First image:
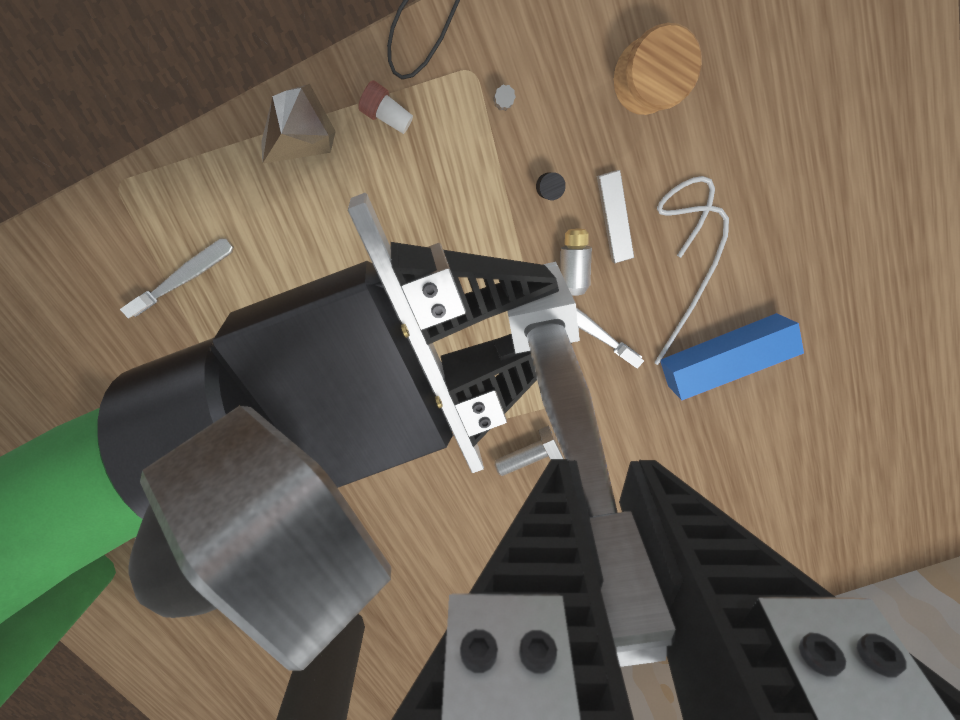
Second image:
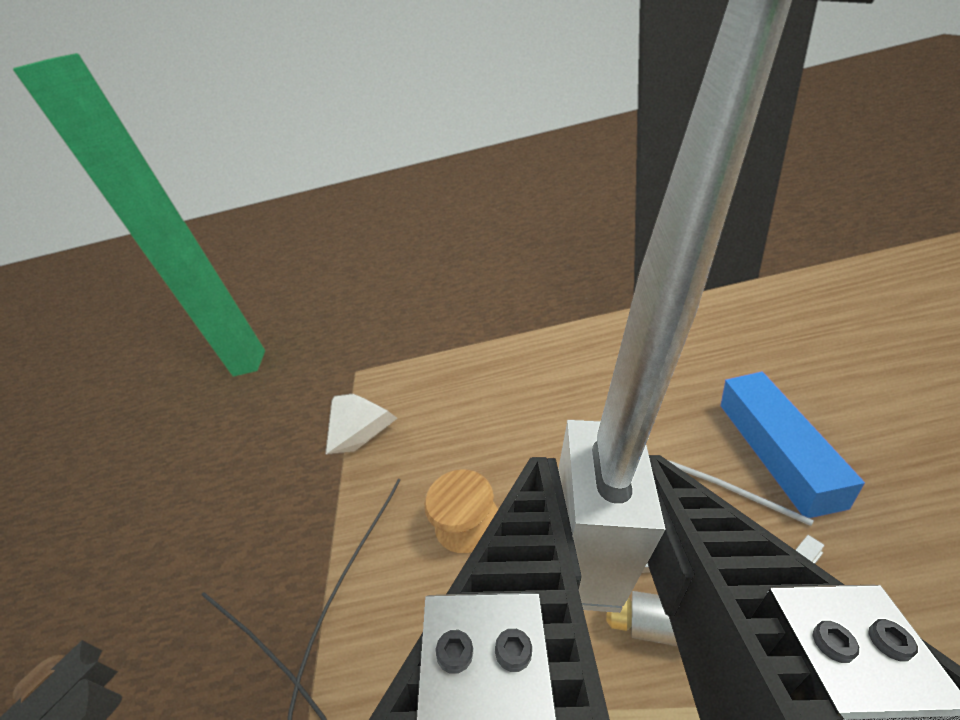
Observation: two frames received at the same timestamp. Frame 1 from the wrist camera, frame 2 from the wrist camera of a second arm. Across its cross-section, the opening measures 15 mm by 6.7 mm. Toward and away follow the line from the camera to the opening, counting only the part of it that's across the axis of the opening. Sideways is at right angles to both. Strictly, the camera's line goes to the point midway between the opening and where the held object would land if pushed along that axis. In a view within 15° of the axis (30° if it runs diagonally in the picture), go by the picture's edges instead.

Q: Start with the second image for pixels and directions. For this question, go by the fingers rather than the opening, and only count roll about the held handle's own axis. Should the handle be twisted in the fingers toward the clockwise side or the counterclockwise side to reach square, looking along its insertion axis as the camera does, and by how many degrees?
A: the clockwise side, 12 degrees
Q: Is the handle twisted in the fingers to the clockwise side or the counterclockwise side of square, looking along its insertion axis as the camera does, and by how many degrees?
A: the counterclockwise side, 12 degrees
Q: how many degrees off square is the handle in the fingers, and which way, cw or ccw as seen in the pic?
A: 12° ccw
